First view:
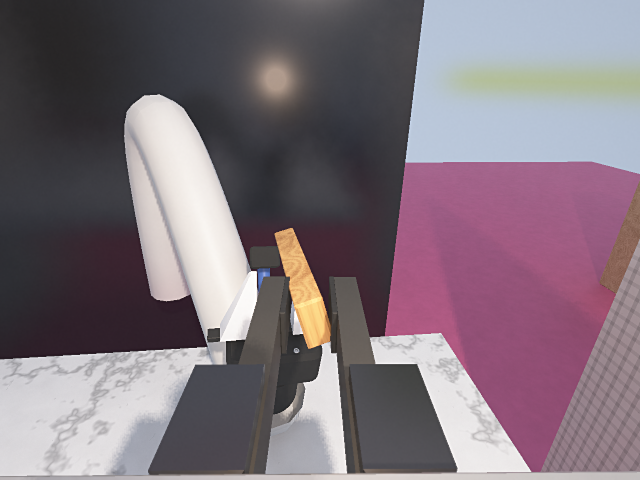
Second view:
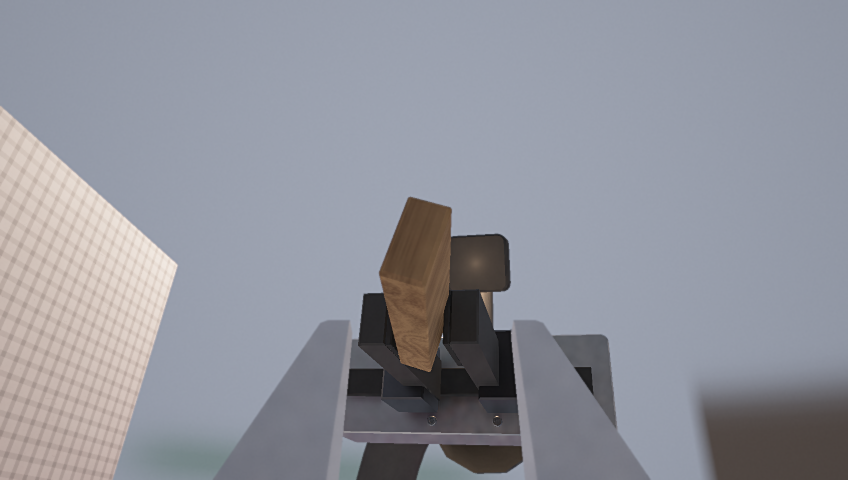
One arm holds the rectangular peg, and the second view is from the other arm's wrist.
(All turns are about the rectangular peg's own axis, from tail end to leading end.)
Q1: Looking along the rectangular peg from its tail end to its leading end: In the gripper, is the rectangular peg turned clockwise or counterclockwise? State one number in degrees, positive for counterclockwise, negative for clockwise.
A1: 15
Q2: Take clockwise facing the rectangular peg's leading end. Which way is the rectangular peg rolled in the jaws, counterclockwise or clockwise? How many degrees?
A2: 15 degrees clockwise
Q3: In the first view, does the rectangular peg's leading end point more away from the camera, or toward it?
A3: away
